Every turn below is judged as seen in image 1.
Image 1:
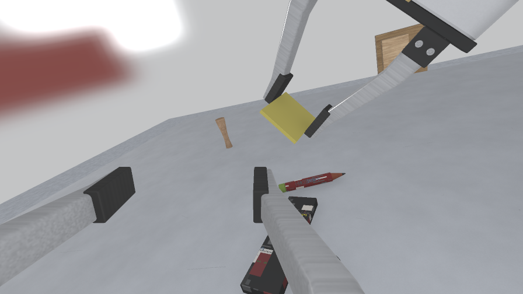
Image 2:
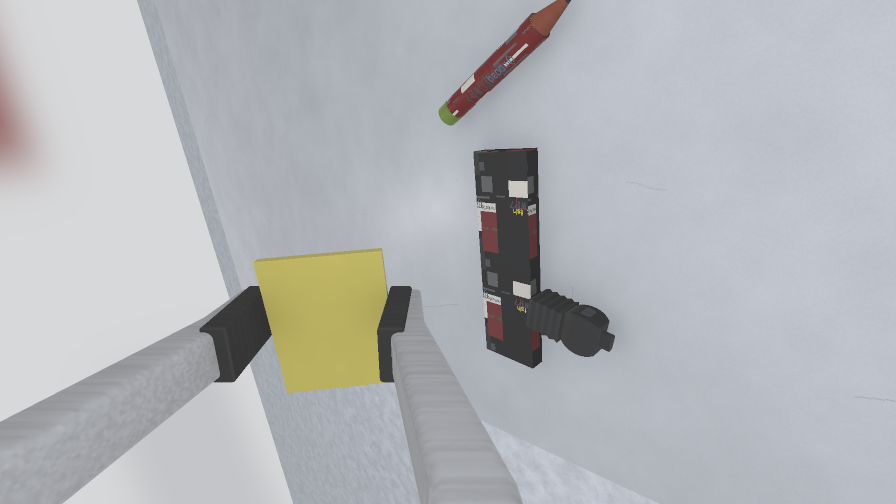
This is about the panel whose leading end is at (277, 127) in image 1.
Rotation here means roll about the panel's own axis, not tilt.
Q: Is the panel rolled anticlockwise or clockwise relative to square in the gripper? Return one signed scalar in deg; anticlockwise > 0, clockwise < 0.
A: -4.5
